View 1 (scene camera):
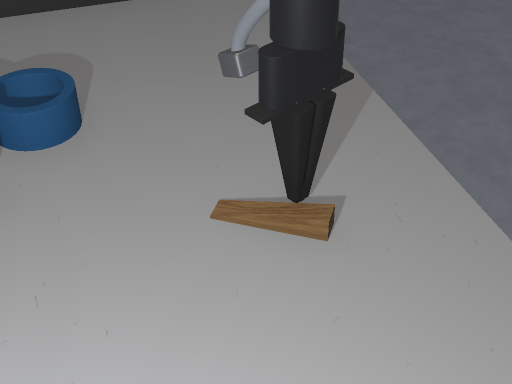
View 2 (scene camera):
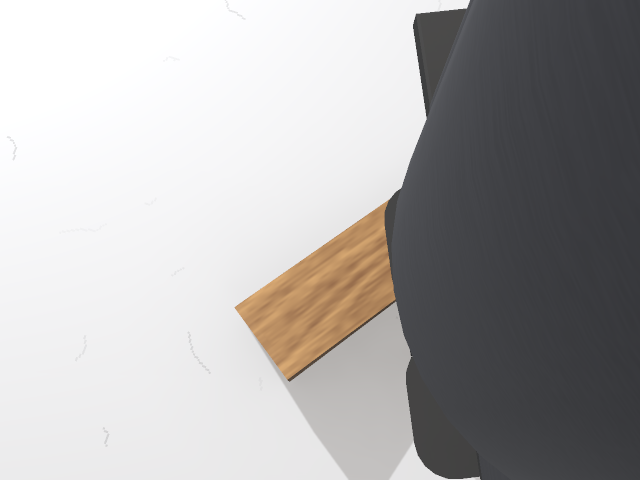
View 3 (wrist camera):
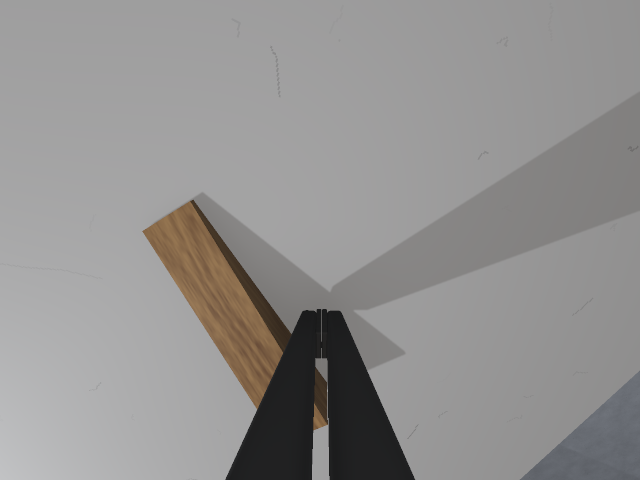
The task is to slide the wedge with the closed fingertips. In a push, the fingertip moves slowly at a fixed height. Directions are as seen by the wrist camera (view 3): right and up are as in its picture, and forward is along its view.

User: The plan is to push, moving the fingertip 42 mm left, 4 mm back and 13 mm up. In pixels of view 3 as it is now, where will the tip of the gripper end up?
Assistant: (226, 294)

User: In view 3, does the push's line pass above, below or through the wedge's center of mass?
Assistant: Above it

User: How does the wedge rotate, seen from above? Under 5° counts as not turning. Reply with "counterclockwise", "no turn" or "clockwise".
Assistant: counterclockwise

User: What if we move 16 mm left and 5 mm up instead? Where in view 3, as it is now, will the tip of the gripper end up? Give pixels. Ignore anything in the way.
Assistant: (287, 309)
